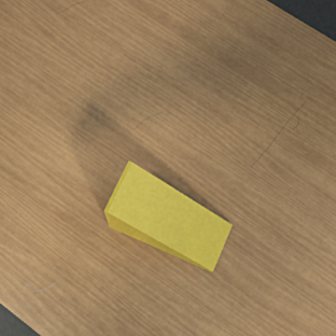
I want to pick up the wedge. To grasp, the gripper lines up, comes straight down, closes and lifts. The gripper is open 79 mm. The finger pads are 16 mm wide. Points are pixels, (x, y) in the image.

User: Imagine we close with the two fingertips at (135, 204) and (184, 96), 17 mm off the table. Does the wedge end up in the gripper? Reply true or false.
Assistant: false
